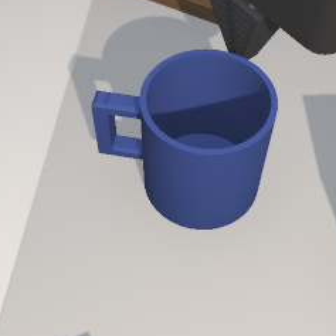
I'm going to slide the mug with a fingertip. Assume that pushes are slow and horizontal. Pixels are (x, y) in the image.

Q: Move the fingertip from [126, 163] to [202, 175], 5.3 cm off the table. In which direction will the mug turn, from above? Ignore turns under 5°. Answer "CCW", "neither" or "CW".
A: CCW
